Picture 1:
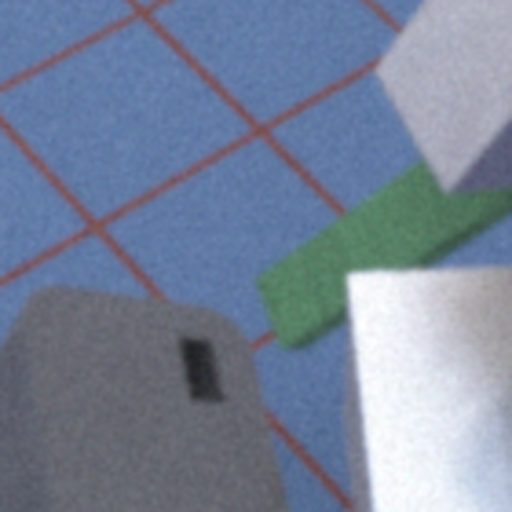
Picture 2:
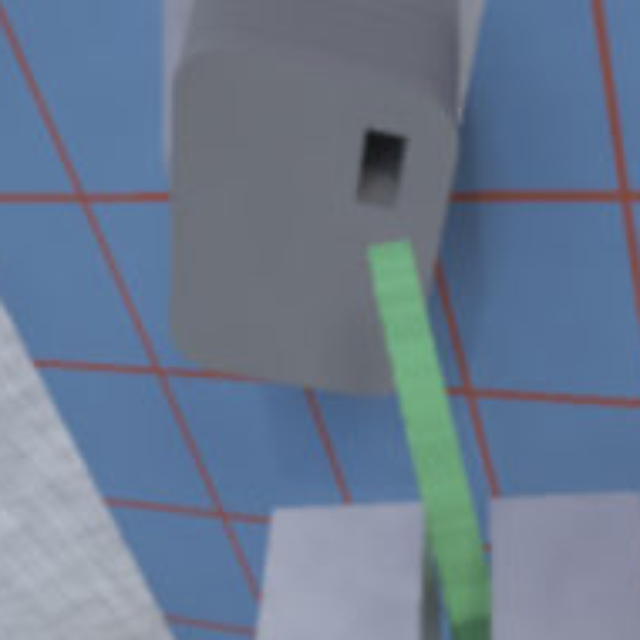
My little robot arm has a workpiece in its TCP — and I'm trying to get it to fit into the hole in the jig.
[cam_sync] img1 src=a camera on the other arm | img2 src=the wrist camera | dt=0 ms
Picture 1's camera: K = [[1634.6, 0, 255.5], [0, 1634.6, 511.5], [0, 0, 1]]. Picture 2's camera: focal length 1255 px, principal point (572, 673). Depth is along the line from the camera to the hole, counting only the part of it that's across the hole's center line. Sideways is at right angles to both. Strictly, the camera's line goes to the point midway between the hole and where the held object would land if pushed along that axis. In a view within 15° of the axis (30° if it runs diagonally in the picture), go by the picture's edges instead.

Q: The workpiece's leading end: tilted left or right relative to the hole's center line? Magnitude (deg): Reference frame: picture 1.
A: Left, 14°
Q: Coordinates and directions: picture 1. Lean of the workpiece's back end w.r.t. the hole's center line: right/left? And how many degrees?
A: Right, 14°
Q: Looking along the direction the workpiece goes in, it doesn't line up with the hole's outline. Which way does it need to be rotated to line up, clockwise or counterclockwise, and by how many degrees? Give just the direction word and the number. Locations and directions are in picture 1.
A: clockwise 16
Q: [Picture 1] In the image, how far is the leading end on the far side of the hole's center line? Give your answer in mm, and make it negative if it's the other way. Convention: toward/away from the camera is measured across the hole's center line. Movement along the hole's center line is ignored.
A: -0.3
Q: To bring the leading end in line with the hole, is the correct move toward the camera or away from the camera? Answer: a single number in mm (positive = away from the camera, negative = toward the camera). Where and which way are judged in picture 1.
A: 0.3
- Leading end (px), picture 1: (278, 314)
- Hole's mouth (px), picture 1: (201, 370)
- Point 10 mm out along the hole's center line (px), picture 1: (235, 325)
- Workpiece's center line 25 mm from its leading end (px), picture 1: (426, 213)
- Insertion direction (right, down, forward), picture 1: [-0.46, 0.50, 0.74]
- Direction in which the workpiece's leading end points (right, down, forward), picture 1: [-0.65, 0.37, 0.66]
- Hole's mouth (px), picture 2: (380, 170)
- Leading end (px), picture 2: (393, 274)
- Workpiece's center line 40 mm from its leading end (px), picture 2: (461, 568)
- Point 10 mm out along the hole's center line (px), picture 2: (377, 220)
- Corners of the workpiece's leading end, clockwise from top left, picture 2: (367, 245), (408, 238), (417, 300), (378, 307)
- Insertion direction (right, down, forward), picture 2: [-0.05, -0.81, 0.59]
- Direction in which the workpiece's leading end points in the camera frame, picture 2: [-0.23, -0.87, 0.44]
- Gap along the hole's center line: 16.0 mm
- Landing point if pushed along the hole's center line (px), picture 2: (398, 192)
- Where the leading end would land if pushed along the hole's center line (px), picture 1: (221, 387)
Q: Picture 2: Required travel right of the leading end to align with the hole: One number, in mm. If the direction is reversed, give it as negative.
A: -2.2
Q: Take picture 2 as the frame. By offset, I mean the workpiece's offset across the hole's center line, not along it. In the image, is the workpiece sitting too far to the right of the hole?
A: Yes
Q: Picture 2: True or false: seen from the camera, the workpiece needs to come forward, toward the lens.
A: True
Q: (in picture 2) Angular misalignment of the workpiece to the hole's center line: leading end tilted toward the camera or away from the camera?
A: Toward
